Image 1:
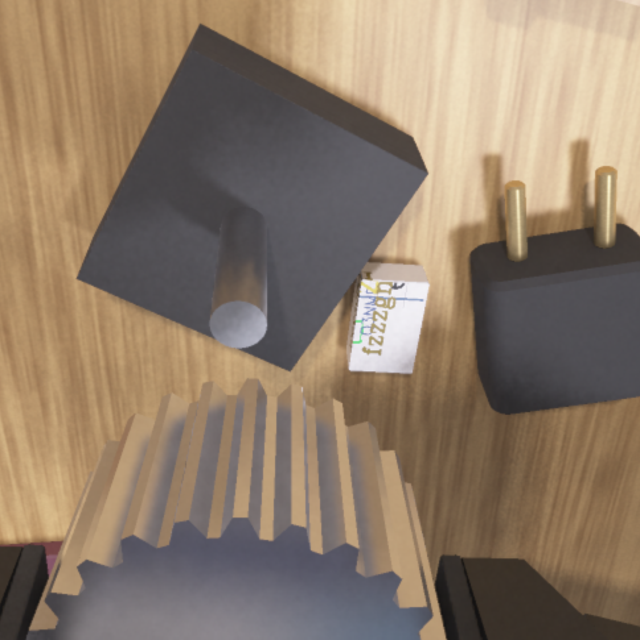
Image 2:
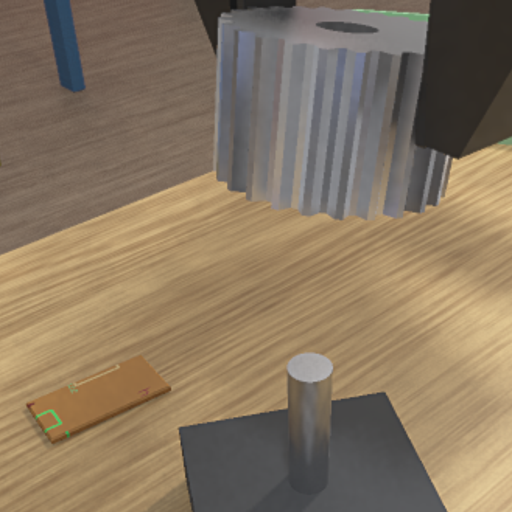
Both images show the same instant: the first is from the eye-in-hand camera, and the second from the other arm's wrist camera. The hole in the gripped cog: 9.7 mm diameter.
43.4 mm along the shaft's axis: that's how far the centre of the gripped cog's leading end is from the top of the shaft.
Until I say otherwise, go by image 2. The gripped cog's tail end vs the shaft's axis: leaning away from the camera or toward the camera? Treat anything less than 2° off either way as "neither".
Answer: away

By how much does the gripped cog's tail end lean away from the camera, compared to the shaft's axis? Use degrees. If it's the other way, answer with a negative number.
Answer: 7.4

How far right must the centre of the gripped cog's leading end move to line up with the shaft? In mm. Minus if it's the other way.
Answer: -3

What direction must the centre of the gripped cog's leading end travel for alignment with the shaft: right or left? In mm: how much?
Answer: left, 3 mm

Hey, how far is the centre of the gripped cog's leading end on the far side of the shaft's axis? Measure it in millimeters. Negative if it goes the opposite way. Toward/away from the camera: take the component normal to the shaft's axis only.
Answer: -1

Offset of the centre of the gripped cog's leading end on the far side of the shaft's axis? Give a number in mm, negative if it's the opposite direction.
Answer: -1

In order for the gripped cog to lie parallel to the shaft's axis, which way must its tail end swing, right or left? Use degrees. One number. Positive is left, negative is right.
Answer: 5.4

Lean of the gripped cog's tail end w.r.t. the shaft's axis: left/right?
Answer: right
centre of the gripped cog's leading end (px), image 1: x=249, y=524
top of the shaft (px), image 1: x=238, y=325
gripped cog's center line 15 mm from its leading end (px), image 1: x=241, y=623
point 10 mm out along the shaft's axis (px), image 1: x=236, y=361
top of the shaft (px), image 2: x=309, y=367
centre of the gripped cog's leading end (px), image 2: x=329, y=175
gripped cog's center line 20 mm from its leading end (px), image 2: x=344, y=50
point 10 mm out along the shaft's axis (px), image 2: x=310, y=328
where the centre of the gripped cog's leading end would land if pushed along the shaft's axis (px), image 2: x=323, y=370
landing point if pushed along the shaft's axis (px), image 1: x=254, y=318
